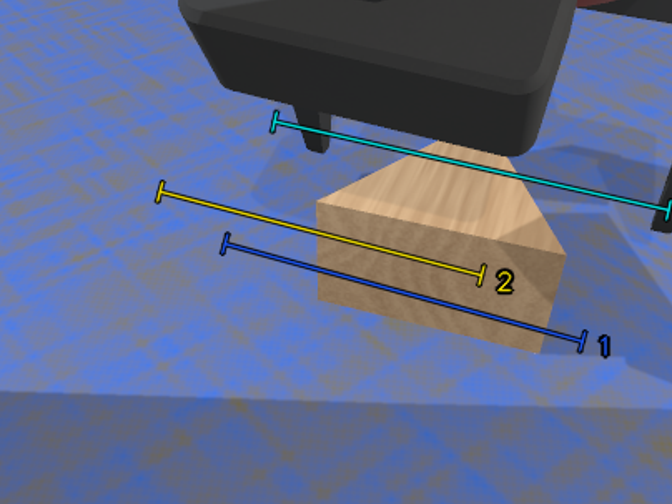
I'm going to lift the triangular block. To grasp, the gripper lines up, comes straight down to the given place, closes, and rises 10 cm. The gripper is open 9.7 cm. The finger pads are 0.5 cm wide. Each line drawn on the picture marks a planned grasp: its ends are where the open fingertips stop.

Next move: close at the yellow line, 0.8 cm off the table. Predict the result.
A finger hits the triangular block on the way in.
